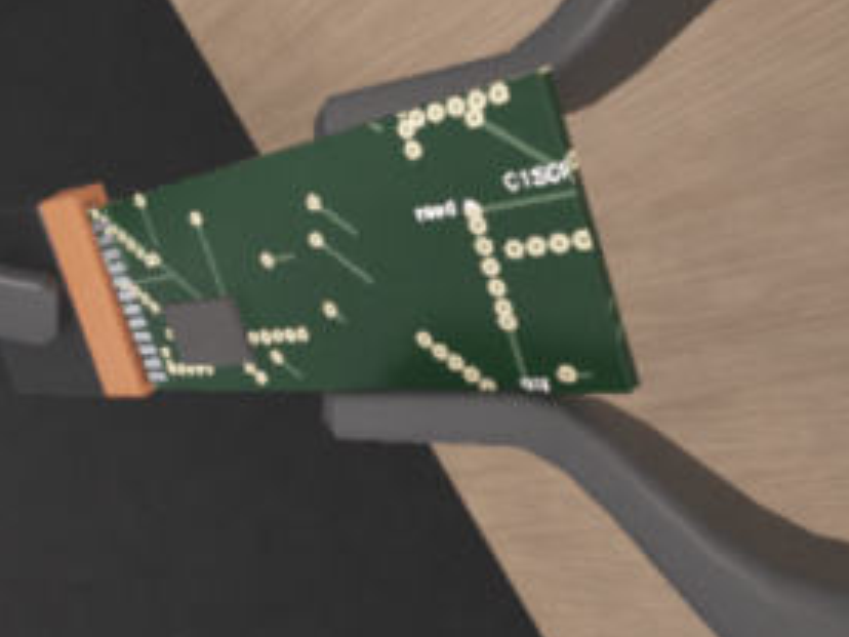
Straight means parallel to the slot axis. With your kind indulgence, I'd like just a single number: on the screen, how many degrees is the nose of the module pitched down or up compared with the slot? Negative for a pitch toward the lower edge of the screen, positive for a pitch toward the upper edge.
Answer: -2°
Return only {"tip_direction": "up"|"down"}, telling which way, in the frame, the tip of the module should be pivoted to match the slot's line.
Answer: {"tip_direction": "up"}
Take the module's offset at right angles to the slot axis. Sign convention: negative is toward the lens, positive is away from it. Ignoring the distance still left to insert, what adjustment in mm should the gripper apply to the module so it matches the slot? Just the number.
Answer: 4
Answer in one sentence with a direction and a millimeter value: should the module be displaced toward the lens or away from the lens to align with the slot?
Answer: It should be displaced 4 mm away from the lens.
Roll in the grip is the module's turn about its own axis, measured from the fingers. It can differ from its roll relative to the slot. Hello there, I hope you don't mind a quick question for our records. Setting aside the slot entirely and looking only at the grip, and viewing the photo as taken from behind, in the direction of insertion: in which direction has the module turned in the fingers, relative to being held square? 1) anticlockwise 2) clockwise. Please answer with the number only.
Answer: 1
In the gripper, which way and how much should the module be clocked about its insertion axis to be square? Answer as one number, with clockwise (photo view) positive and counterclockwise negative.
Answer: 23°
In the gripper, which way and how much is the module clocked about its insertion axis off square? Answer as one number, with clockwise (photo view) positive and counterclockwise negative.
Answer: -23°
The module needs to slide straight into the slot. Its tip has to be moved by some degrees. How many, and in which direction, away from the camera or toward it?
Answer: 14 degrees, toward the camera.
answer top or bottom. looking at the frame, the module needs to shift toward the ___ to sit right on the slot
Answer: top
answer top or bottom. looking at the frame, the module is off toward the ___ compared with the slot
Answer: bottom
